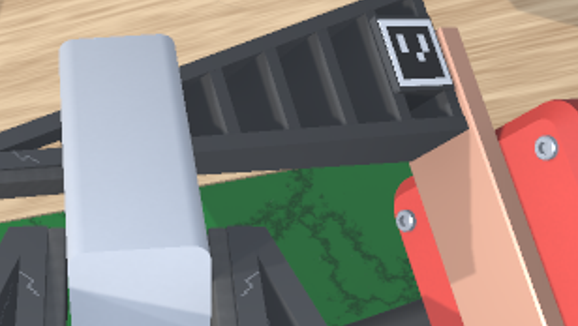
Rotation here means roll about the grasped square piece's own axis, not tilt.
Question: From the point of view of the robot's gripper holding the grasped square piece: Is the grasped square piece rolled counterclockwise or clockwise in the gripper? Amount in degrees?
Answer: 2.7 degrees counterclockwise
